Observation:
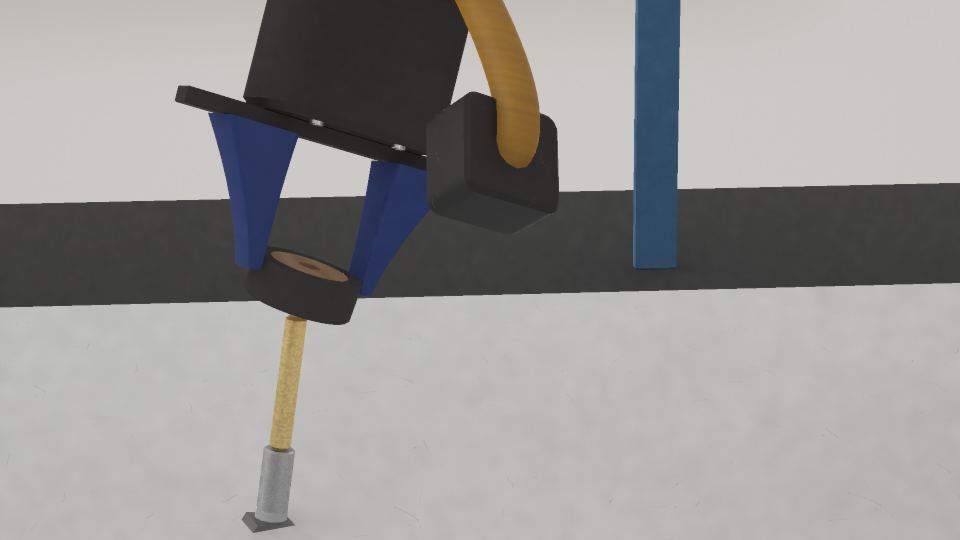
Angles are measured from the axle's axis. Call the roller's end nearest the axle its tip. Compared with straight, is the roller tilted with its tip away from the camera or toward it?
It's tilted with its tip away from the camera.

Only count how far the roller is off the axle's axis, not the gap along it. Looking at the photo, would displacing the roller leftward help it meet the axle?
No

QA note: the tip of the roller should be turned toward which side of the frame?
Right

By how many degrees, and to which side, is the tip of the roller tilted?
11° to the left

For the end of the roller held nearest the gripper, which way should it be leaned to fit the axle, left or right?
left
